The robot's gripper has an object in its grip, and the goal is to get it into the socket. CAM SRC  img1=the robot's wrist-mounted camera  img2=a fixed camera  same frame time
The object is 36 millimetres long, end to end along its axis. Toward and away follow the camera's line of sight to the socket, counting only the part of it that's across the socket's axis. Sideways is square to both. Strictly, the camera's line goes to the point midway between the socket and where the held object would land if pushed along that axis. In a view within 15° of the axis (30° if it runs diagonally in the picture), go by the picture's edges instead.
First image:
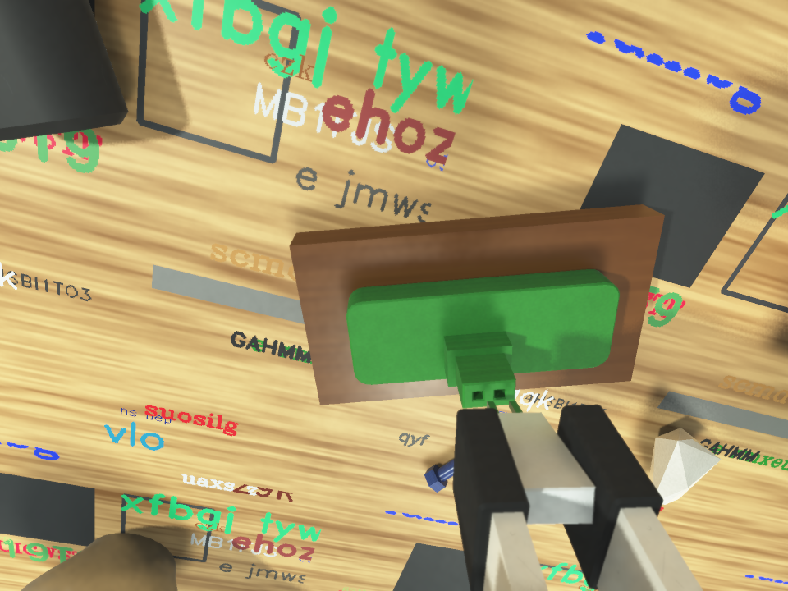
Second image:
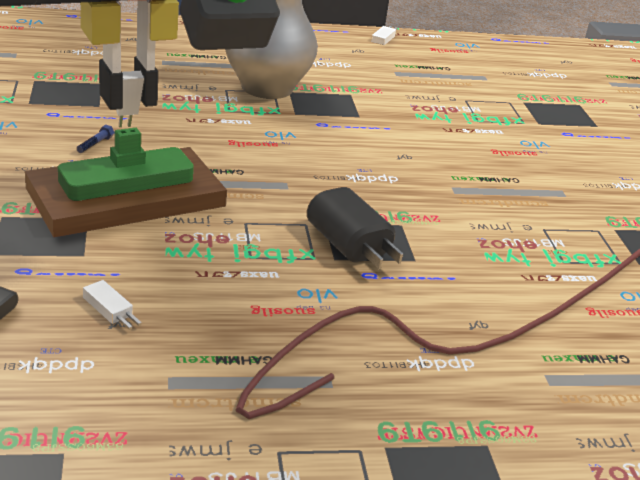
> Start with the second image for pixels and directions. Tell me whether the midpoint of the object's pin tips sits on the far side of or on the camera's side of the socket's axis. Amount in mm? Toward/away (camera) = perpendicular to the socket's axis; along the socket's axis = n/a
0.6 mm to the camera's side

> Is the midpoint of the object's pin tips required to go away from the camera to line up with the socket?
Yes

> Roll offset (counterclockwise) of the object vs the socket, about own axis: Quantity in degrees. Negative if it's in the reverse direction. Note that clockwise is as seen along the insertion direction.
-3

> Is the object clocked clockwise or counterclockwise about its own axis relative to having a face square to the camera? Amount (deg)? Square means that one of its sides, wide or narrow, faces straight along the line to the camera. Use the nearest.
Hard to tell from this view: somewhere between 2° clockwise and 36° counterclockwise. I'd look again from closer, or from another side.

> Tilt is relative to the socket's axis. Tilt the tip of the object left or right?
Right

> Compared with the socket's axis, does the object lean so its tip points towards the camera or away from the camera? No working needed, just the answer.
Away

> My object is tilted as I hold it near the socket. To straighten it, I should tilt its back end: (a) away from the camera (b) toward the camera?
a

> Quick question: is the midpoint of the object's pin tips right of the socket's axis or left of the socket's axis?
Left

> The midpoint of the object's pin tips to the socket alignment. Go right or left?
Right

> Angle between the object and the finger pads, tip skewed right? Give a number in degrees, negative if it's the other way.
-1
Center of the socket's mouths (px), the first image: [489, 395]
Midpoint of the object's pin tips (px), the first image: [501, 404]
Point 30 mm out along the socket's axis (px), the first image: [527, 506]
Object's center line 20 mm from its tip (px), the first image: [526, 450]
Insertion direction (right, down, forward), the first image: [-0.03, -0.44, 0.90]
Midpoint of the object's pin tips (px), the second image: [124, 126]
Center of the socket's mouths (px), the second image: [128, 131]
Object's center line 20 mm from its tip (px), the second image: [128, 97]
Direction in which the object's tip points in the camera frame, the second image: [-0.24, 0.67, 0.70]
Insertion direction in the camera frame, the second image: [-0.11, 0.84, 0.53]
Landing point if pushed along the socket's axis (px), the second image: [124, 131]
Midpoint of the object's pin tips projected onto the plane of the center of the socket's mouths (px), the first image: [497, 394]
